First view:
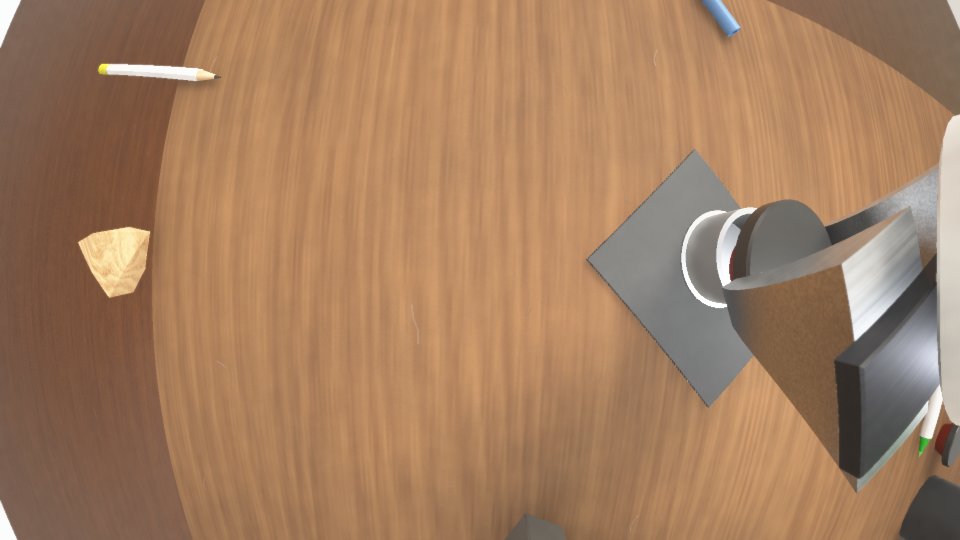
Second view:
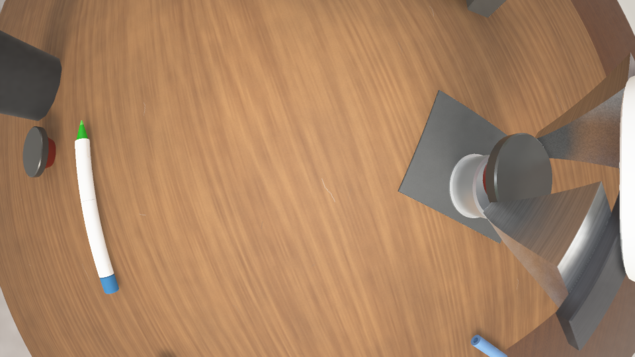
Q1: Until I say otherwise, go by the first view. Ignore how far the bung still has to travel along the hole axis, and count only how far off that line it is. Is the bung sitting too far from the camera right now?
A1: No
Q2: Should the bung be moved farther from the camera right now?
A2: Yes
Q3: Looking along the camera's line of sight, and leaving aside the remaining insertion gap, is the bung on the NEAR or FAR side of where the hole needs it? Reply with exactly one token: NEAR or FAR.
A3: NEAR
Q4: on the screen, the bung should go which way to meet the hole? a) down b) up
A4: b
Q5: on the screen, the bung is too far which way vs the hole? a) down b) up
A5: a
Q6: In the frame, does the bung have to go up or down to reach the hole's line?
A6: It has to go up in the frame.
